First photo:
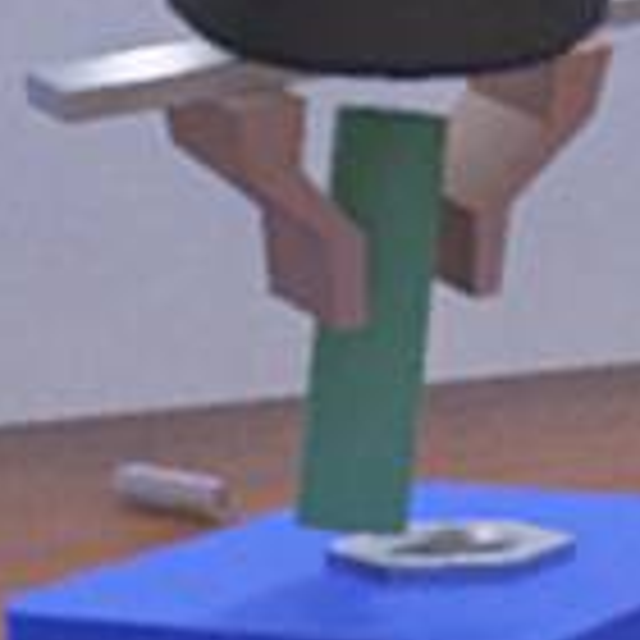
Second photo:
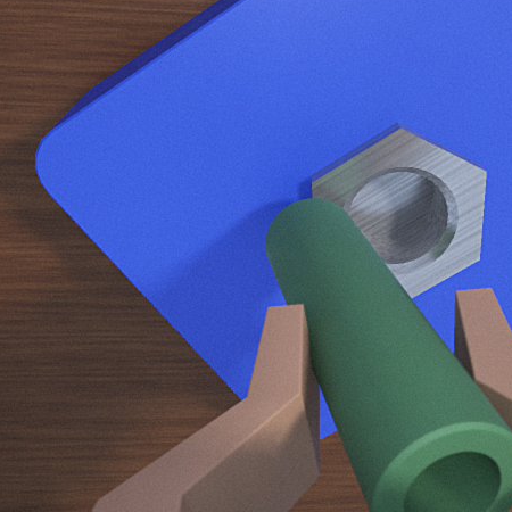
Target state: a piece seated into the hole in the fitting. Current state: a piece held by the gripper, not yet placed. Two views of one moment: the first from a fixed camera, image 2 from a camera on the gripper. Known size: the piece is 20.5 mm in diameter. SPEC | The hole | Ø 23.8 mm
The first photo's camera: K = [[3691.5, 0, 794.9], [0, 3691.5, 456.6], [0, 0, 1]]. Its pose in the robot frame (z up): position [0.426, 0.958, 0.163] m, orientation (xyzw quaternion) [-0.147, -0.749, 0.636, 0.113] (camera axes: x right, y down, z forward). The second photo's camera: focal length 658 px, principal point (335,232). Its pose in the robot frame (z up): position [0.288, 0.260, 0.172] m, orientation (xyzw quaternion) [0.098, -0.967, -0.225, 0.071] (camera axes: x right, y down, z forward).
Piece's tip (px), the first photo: (350,530)
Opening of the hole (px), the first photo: (450,542)
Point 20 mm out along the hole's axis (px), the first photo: (447,434)
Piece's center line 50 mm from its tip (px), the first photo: (378,251)
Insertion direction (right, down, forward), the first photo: [0.02, 0.99, 0.17]
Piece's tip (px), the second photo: (310,241)
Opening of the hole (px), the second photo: (399,223)
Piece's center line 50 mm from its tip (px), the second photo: (384,372)
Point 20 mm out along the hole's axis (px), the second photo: (416,266)
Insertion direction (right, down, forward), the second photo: [-0.09, -0.45, 0.89]
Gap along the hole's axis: 5 mm
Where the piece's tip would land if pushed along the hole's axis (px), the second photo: (309,231)
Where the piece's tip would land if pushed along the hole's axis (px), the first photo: (351,557)
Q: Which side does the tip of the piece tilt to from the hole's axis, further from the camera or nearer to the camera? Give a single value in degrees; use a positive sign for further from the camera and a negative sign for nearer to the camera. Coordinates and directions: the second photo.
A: 0
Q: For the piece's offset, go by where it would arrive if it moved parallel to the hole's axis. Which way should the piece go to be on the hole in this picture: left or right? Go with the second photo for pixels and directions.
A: right
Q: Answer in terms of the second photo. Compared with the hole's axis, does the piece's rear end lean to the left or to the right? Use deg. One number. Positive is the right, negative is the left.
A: 10
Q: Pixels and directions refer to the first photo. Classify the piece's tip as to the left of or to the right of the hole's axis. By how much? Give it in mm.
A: Left, 18 mm
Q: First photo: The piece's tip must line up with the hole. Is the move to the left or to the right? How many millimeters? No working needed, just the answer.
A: Right, 18 mm
